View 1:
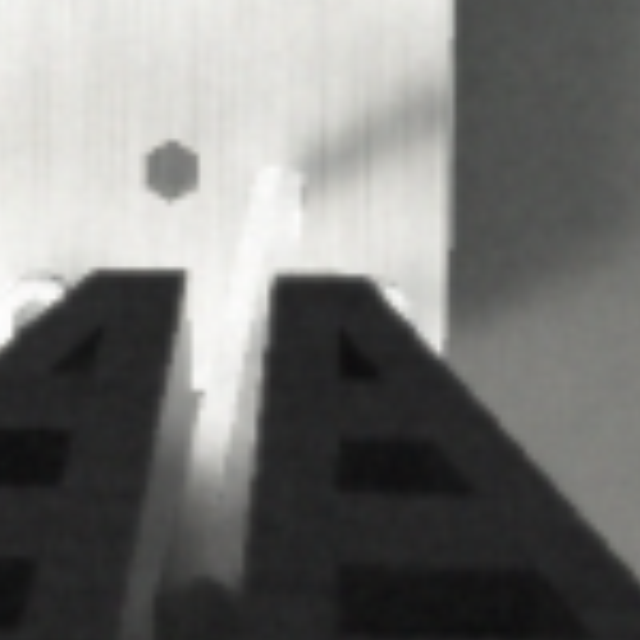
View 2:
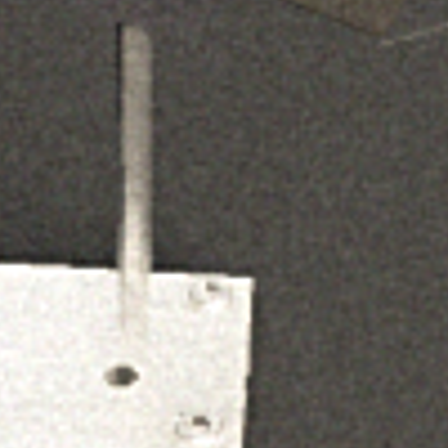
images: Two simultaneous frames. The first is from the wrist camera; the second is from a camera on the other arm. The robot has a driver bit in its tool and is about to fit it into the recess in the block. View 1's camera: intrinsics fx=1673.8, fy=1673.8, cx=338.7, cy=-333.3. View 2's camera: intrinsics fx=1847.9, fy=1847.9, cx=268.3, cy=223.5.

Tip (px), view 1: [280, 187]
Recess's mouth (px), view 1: [171, 171]
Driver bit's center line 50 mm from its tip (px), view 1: [234, 448]
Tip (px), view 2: [134, 332]
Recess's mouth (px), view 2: [120, 376]
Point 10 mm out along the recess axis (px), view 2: [120, 318]
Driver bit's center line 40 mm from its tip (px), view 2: [133, 84]
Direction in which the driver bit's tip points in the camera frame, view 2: [-0.04, 0.77, 0.64]
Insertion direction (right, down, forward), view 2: [-0.04, 0.77, 0.64]
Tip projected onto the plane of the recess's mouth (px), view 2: [134, 333]
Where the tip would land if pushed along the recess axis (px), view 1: [280, 186]

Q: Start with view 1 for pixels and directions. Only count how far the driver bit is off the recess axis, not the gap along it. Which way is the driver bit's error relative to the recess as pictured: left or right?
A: Right

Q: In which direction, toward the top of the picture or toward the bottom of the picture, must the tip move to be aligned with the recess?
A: Up

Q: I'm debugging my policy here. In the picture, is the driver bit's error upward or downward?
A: Downward

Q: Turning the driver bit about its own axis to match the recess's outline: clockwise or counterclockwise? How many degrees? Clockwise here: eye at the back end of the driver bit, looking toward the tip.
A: Unclear from this view: somewhere between 9° clockwise and 19° counterclockwise. I'd look again from closer, or from another side.
